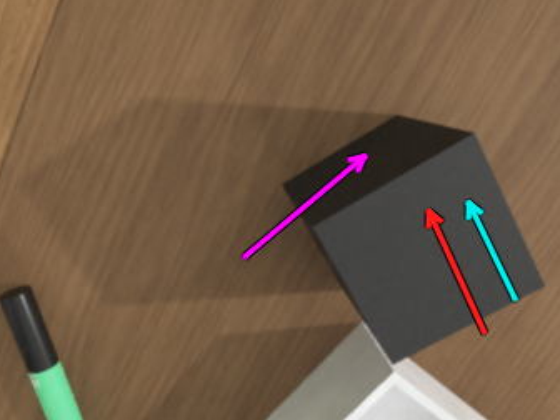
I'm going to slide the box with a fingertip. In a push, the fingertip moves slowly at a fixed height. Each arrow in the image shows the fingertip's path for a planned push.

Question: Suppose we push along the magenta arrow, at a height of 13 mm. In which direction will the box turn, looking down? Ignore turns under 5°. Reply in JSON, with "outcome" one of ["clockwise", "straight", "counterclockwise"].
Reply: {"outcome": "clockwise"}
